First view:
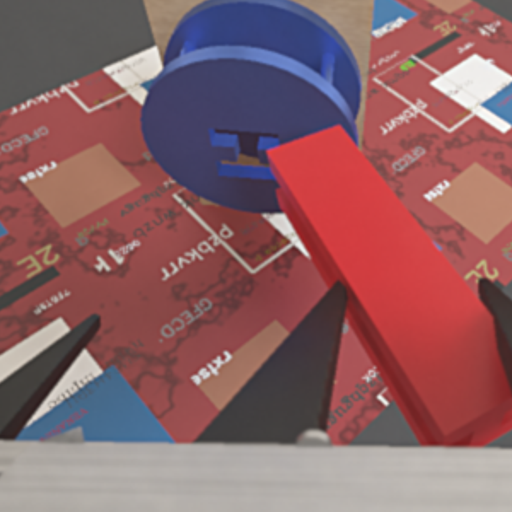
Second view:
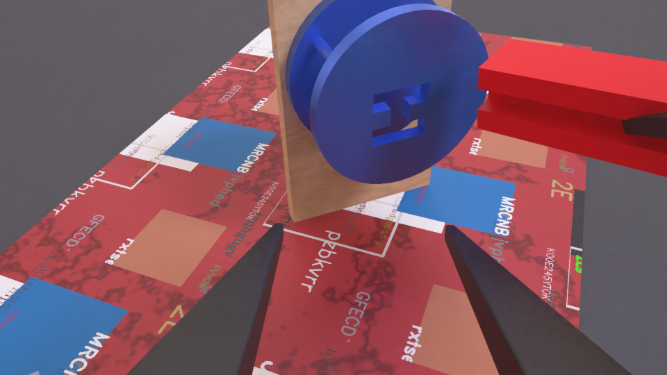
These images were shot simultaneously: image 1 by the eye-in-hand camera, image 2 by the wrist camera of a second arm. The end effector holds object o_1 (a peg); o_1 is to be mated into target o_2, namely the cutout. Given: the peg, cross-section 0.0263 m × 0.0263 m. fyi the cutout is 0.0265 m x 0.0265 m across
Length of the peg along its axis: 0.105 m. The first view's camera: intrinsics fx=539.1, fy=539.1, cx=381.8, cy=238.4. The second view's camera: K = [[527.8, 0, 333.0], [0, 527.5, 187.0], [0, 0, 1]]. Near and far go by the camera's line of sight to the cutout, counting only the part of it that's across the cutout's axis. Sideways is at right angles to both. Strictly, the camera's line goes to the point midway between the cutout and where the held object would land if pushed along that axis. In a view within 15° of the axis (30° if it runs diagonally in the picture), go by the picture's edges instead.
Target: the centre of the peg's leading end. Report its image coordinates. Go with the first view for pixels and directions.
(308, 167)
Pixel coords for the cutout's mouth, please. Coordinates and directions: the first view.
(247, 155)
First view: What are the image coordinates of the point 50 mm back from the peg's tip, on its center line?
(377, 267)
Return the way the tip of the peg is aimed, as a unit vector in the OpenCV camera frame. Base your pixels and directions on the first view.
[-0.48, -0.67, 0.57]
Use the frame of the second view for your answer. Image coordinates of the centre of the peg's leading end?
(493, 83)
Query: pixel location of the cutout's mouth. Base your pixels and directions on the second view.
(400, 115)
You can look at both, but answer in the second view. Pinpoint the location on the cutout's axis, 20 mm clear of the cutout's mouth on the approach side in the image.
(422, 139)
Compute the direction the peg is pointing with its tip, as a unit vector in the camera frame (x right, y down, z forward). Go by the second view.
[-0.77, -0.30, 0.57]
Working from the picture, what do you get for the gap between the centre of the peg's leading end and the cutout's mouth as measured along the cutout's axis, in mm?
23.7 mm
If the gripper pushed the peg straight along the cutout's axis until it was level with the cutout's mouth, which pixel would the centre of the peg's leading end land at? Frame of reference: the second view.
(461, 58)
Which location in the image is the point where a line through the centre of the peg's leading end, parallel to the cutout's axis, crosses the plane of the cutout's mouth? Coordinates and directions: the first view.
(314, 120)
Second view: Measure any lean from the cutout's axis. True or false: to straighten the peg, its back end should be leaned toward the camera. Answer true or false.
true
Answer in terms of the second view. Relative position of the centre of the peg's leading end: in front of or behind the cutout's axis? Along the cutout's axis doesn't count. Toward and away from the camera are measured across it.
behind
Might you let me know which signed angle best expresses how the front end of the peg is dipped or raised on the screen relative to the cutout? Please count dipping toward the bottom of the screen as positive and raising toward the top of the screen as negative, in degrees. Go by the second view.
+25.4°
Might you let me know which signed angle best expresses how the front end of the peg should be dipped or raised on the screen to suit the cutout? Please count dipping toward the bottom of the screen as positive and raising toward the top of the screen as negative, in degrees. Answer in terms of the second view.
-25.4°
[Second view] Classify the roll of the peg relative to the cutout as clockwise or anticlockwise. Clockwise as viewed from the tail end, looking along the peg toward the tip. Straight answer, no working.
anticlockwise
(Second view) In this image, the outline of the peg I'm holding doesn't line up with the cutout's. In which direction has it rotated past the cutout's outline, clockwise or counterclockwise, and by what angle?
Counterclockwise, 5.4°.
